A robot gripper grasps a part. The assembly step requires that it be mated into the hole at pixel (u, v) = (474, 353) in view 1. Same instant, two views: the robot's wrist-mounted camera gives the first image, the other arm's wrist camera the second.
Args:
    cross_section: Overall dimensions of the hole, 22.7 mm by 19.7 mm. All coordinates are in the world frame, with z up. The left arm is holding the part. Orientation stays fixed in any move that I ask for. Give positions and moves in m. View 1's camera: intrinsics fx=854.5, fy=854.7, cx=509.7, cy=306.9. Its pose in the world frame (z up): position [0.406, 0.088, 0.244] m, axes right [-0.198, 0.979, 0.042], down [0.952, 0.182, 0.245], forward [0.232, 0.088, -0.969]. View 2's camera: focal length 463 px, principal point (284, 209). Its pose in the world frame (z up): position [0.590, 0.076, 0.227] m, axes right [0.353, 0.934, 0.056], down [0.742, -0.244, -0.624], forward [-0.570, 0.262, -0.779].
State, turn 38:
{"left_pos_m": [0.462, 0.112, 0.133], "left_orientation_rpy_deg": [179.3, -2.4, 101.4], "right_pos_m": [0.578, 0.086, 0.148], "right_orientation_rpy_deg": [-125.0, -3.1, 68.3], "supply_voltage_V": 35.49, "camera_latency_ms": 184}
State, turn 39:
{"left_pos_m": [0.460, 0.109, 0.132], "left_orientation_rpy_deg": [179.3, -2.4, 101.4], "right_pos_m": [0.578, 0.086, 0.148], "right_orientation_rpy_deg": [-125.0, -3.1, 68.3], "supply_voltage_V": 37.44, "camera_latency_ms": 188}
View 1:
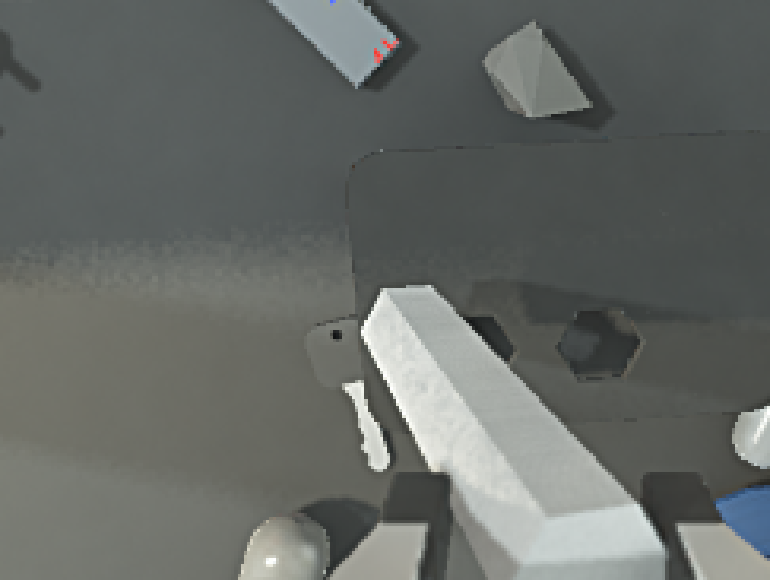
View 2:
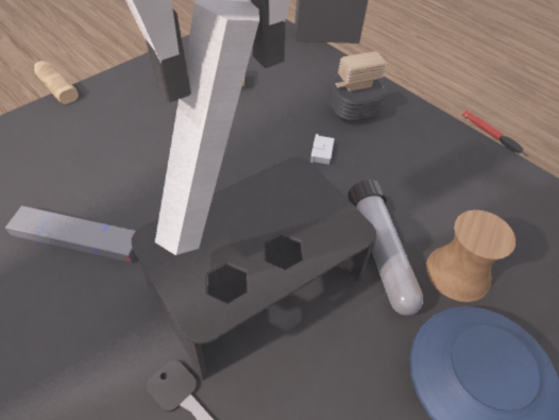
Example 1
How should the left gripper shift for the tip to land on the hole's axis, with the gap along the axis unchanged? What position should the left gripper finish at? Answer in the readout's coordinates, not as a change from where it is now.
[0.473, 0.127, 0.132]
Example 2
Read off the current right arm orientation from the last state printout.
[-125.0, -3.1, 68.3]
